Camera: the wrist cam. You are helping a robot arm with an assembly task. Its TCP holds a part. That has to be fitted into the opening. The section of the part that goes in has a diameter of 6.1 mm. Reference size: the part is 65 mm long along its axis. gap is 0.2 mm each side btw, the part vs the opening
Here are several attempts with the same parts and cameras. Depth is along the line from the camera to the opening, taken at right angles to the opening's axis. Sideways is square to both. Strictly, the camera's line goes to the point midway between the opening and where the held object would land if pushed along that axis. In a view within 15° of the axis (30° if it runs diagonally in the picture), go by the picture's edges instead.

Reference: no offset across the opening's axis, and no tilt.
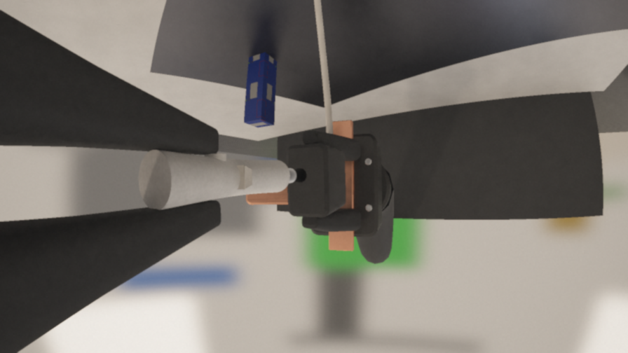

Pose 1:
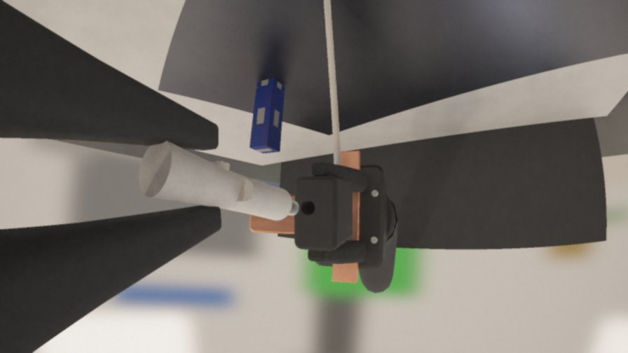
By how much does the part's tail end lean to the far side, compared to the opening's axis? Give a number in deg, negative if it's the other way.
1
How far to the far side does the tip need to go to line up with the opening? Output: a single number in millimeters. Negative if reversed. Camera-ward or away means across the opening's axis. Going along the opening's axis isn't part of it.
-3
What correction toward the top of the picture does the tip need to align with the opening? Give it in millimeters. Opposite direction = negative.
0

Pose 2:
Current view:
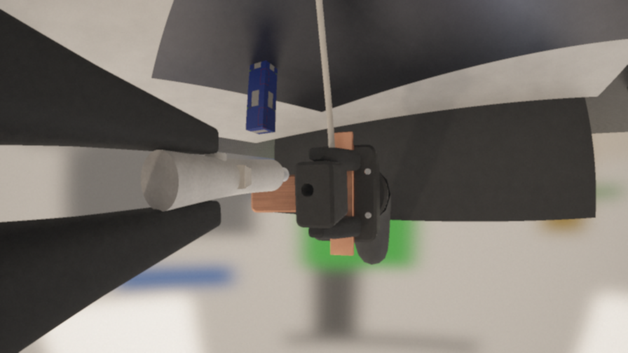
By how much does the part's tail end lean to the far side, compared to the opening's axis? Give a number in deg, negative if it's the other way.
-3
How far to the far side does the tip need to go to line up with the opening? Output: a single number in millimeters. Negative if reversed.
-3
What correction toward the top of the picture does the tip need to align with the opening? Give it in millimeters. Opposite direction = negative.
-8

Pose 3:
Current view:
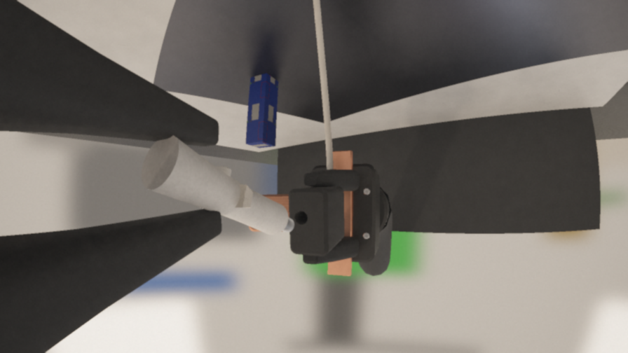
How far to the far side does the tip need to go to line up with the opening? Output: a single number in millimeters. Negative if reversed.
2
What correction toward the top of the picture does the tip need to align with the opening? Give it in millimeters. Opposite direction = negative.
1

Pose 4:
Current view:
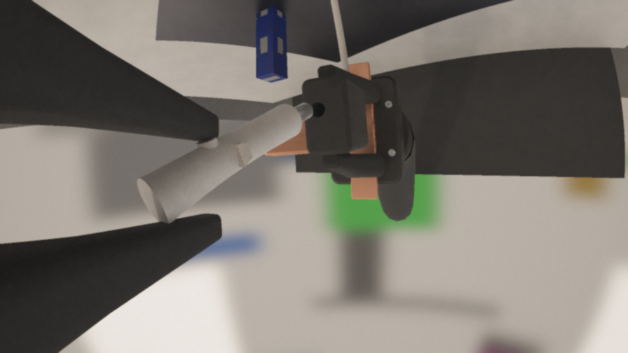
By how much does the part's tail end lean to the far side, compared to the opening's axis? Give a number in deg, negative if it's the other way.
4
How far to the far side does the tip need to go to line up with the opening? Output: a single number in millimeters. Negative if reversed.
0
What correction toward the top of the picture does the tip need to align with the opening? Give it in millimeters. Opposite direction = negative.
1

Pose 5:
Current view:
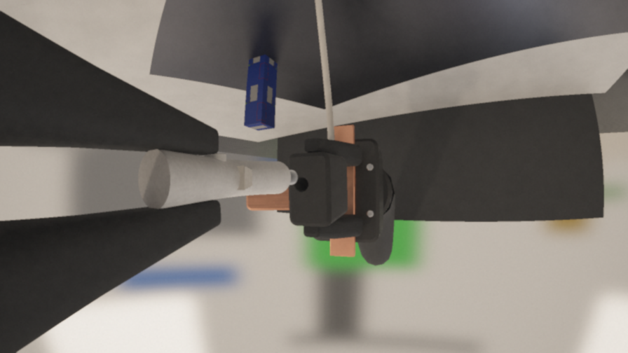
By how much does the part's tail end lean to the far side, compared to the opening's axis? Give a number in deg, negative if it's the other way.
1
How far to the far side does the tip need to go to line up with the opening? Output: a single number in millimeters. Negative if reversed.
-1
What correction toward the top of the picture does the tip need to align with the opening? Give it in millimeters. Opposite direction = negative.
-3

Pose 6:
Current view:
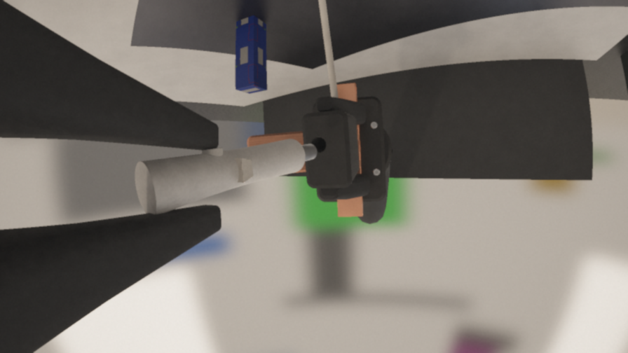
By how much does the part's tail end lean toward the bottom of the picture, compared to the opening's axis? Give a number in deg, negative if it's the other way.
2
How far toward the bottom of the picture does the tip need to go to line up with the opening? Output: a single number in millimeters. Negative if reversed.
-2
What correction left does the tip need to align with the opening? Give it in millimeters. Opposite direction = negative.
-1

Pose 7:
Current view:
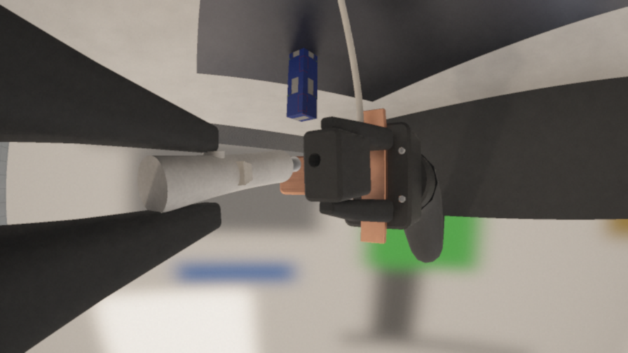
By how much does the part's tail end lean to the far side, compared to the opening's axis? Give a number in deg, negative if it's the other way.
-11
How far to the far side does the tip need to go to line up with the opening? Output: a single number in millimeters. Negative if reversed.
0
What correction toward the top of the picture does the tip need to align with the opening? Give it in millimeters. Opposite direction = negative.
2
